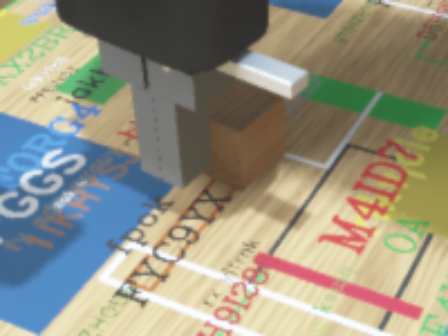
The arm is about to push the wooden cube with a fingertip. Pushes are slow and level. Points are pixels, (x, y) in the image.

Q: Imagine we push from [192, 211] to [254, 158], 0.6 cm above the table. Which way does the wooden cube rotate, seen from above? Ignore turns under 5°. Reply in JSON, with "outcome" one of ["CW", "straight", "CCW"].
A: {"outcome": "CCW"}
